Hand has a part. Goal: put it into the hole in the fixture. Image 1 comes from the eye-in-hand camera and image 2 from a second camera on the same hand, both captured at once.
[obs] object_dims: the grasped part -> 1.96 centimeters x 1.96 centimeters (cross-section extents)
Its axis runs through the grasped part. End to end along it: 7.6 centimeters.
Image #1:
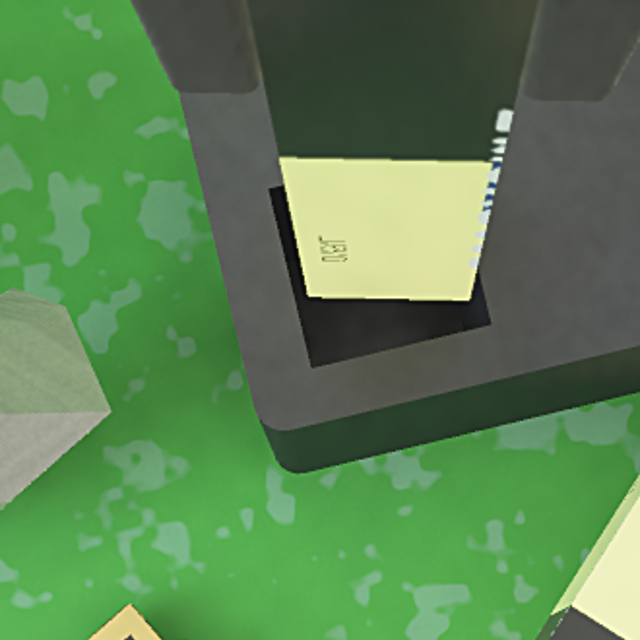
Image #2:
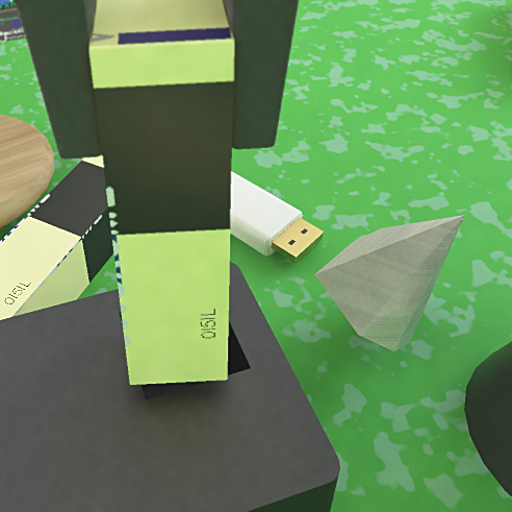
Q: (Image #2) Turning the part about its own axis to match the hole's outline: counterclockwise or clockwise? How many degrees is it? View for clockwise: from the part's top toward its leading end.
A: Counterclockwise, 15.0 degrees
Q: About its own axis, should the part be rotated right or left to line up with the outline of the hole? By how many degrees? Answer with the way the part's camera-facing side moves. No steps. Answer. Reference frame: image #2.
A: Right, 15.0 degrees
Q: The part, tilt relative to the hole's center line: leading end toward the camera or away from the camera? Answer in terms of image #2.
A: Toward
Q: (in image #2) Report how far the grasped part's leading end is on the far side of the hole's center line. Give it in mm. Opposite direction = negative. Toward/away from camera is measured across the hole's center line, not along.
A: -3.4
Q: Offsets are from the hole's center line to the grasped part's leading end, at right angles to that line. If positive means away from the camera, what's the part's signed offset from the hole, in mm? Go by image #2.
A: -3.4 mm
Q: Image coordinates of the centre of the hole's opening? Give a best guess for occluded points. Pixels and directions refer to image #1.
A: (379, 256)
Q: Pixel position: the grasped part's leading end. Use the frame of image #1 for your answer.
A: (390, 218)
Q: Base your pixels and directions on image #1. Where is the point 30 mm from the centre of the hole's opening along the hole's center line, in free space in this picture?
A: (380, 147)
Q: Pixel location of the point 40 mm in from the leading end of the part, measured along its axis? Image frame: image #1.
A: (393, 55)
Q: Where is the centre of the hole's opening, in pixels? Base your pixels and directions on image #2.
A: (182, 339)
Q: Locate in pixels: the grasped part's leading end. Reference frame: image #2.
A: (176, 342)
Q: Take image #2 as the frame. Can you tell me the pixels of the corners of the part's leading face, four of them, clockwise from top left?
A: (131, 308), (217, 304), (227, 380), (130, 385)
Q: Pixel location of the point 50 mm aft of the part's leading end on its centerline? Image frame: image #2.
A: (167, 154)
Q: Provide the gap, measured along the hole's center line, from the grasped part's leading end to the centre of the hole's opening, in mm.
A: 3.6 mm
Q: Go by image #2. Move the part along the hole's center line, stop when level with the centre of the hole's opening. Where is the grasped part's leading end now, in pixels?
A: (177, 352)
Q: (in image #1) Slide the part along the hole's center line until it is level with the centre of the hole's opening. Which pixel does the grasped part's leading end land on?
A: (390, 229)
